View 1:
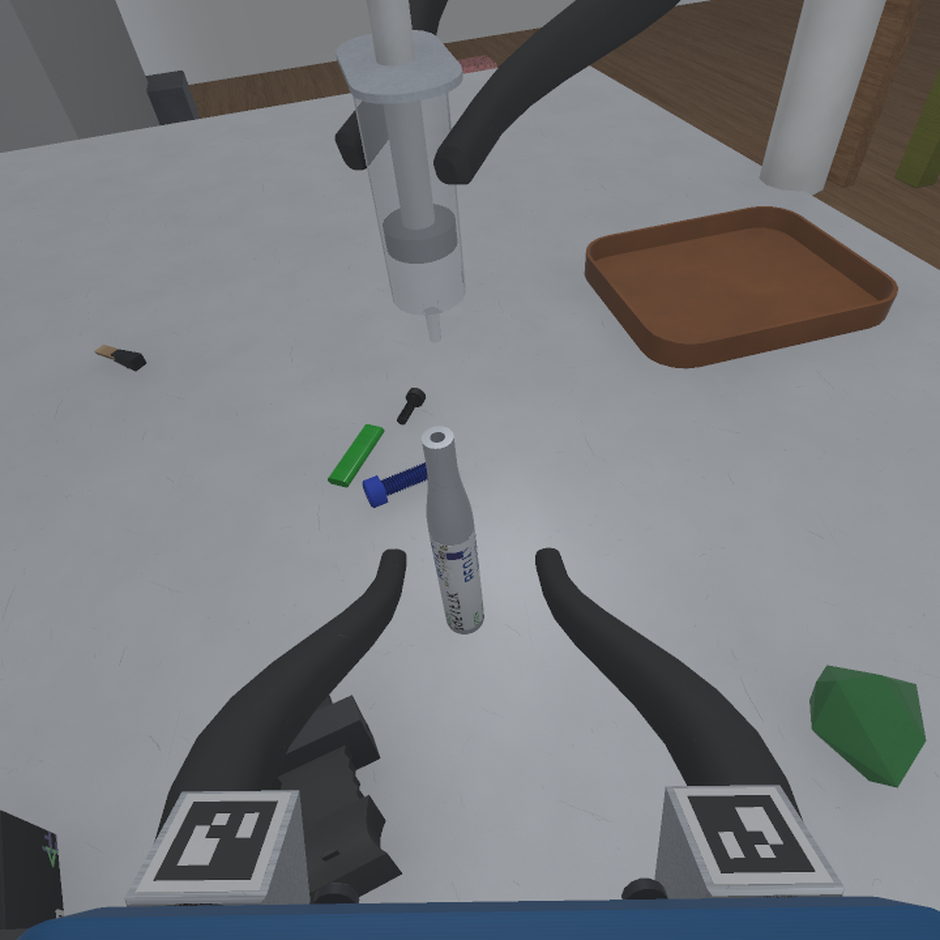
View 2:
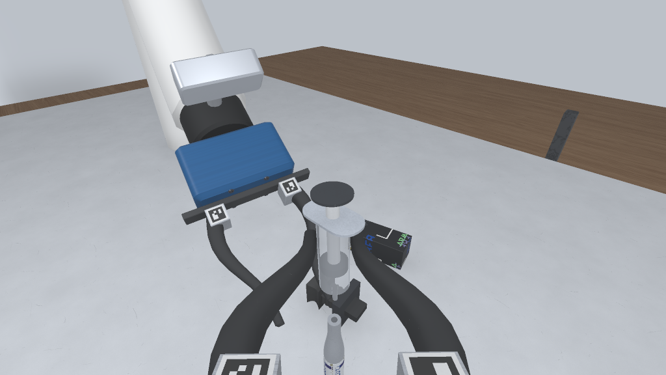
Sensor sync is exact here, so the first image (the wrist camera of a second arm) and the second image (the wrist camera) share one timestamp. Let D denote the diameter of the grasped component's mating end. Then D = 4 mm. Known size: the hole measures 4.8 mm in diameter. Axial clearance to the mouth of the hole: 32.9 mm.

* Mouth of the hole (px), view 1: (437, 437)
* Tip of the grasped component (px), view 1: (435, 339)
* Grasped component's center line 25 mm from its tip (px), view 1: (424, 259)
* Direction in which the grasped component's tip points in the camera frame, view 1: [0.07, 0.65, 0.76]
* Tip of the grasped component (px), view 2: (335, 298)
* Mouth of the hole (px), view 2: (334, 319)
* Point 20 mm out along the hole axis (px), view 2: (334, 302)
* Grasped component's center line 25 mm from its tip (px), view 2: (334, 271)
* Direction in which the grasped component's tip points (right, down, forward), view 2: [0.02, 0.85, 0.52]
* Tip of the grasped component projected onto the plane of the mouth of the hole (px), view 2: (334, 327)
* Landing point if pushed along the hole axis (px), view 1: (447, 424)
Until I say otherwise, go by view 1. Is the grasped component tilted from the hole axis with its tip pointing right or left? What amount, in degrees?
Right, 0.4°
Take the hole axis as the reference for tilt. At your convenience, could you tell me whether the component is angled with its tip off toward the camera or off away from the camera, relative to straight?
Away
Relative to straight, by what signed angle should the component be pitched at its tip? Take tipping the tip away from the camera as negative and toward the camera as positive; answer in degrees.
+2.7°
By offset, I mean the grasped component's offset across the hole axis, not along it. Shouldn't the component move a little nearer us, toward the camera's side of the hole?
Yes
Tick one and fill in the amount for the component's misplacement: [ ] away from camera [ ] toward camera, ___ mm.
Away from camera, 5.3 mm
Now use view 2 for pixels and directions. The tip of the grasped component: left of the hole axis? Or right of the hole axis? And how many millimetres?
Right, 0.4 mm
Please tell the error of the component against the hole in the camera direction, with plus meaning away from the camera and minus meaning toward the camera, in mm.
-6.4 mm
